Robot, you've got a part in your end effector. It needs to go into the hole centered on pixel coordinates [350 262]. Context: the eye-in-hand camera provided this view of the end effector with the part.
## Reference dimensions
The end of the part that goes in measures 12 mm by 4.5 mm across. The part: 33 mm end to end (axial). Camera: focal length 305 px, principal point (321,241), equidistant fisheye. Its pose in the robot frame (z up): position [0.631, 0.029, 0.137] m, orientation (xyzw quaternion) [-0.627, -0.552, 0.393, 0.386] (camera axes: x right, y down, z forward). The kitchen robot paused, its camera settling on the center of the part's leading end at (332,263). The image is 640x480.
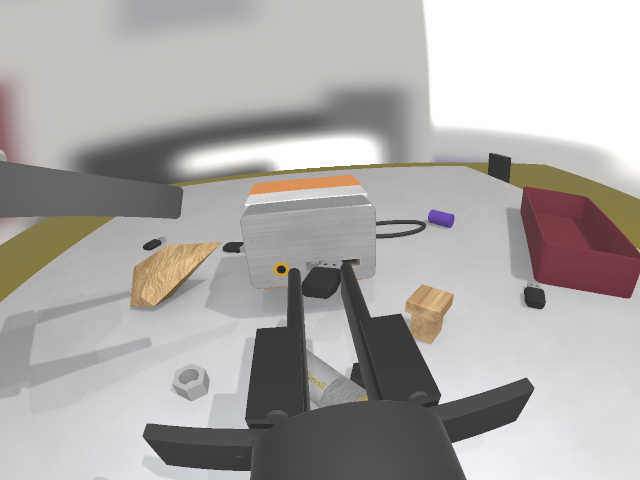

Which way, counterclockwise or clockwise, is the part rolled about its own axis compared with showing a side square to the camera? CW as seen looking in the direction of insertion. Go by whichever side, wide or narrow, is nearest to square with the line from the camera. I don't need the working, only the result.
Counterclockwise

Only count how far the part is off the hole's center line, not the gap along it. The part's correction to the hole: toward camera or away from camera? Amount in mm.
Away from camera, 11 mm.

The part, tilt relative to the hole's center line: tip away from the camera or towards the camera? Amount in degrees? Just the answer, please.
Away, 7 deg

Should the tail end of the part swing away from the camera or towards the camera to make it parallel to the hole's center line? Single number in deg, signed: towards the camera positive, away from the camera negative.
-7

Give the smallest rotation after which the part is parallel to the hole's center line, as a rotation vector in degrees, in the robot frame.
[0, 2, 21]

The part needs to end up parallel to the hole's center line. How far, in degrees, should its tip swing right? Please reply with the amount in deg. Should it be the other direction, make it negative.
-20

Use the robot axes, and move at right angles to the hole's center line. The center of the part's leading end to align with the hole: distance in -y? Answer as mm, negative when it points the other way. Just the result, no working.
-13

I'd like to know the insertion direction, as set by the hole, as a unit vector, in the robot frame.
[-1.00, 0.00, 0.00]

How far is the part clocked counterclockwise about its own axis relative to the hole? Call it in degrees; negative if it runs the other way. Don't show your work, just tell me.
0

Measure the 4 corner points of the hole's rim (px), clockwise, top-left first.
(340,260), (359,258), (359,265), (340,267)

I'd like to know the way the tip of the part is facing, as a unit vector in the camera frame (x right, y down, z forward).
[0.29, -0.36, 0.89]

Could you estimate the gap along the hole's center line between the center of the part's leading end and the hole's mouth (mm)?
14 mm

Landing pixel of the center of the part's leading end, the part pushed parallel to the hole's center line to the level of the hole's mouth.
(330,253)

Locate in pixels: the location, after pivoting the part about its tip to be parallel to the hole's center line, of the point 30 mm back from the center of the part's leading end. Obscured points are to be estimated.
(339,290)
